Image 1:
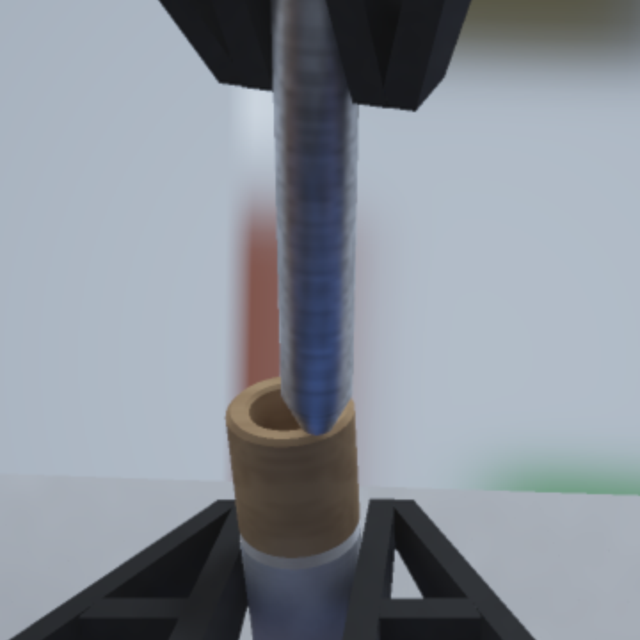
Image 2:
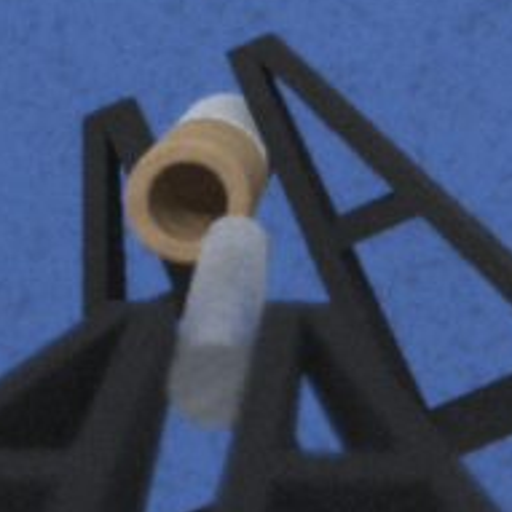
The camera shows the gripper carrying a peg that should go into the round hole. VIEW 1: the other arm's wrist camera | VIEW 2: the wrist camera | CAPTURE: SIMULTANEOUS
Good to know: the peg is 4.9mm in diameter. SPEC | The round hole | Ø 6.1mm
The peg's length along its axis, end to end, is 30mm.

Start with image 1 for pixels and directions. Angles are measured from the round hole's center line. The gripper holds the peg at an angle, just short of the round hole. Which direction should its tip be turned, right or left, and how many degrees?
Right, 3 degrees
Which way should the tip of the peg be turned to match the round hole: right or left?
Right
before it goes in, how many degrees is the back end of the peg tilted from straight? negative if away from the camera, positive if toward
+4°
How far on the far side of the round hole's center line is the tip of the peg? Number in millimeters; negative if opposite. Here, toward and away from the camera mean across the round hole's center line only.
-4.2
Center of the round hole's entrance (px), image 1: (290, 405)
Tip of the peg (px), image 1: (317, 425)
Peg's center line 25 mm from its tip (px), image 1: (316, 77)
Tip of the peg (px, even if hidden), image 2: (237, 237)
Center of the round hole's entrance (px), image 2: (187, 203)
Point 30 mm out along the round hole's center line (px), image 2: (101, 321)
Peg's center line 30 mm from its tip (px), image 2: (213, 383)
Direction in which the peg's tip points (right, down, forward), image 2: [-0.07, -0.14, 0.99]
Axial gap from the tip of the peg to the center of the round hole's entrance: 0.8 mm
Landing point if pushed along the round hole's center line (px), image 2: (238, 234)
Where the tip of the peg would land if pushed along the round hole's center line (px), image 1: (317, 434)
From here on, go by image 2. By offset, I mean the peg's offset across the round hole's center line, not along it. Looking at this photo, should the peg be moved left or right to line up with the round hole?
It should be moved left.
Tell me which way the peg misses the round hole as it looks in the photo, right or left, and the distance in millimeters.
Right, 3.8 millimeters
